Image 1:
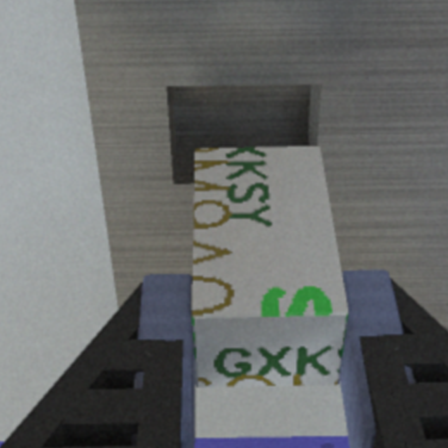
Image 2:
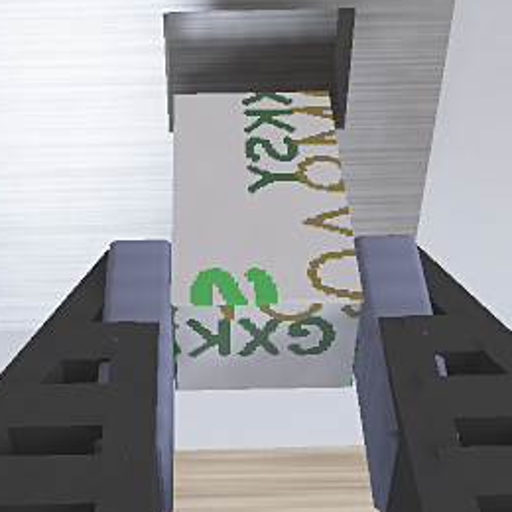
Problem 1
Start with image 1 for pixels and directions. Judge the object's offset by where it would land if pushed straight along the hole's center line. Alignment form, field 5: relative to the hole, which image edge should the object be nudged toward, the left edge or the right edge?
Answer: Left edge
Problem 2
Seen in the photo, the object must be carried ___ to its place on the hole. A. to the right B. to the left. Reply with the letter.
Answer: B
